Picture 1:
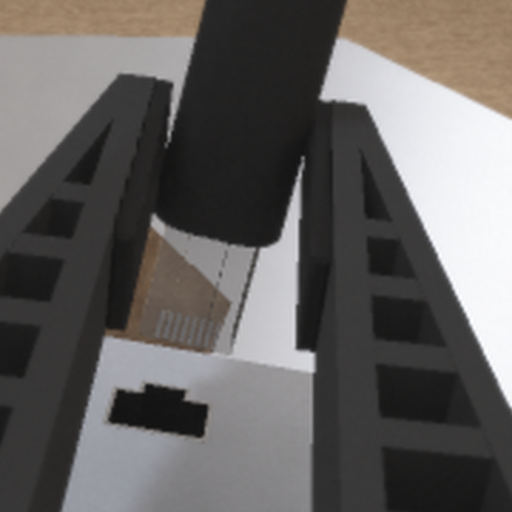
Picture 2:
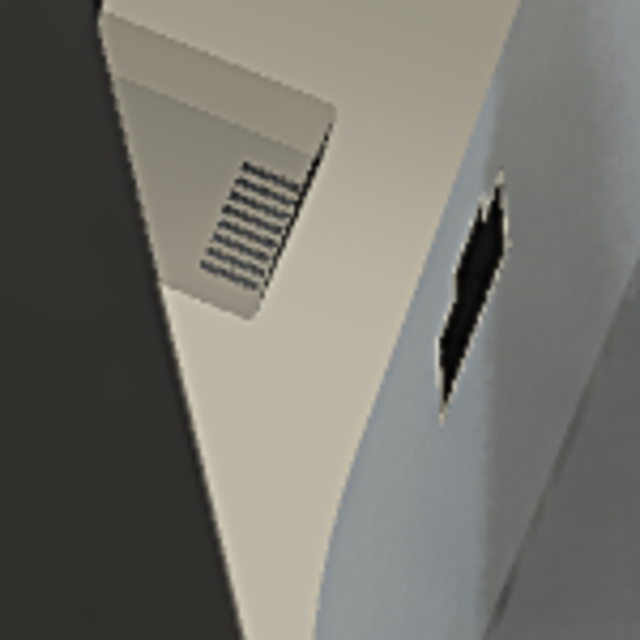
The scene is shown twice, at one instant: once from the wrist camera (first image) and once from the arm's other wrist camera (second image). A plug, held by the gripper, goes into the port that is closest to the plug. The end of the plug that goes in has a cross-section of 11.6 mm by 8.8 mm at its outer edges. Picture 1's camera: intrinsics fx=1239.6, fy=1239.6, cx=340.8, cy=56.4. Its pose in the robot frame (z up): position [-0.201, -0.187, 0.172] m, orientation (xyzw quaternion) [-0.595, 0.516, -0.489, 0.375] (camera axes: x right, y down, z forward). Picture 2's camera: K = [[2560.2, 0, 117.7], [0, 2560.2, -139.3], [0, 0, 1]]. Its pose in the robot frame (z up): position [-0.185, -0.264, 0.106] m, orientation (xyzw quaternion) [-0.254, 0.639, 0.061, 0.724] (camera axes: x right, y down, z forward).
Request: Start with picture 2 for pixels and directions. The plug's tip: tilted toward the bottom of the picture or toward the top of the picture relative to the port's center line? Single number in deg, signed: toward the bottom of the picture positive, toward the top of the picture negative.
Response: 8.3

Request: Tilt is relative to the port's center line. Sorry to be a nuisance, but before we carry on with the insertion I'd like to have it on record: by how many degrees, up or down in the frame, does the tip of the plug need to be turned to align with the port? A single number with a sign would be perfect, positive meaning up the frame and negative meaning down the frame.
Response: +8.3°

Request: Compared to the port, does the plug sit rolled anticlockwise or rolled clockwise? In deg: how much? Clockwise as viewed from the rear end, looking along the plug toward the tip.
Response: 2.1° anticlockwise

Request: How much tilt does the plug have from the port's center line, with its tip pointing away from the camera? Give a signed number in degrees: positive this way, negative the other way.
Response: -4.8

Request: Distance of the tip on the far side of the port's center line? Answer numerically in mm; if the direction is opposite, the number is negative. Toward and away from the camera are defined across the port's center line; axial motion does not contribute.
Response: 0.6

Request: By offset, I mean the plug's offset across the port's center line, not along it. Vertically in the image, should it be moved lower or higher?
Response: Lower

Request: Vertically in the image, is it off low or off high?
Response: High
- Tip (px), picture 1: (185, 334)
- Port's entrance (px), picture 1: (159, 413)
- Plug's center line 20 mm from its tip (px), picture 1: (226, 185)
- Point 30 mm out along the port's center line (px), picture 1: (196, 203)
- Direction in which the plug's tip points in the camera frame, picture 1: [-0.27, 0.95, 0.18]
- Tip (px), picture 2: (295, 214)
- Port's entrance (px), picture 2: (472, 296)
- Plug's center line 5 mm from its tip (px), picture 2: (215, 180)
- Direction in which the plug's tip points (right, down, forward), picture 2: [0.92, 0.37, -0.07]
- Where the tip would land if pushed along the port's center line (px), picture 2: (478, 260)
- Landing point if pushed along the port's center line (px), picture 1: (172, 407)

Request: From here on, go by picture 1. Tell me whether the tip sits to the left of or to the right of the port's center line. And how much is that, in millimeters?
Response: 1.5 mm right

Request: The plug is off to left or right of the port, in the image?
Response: Right
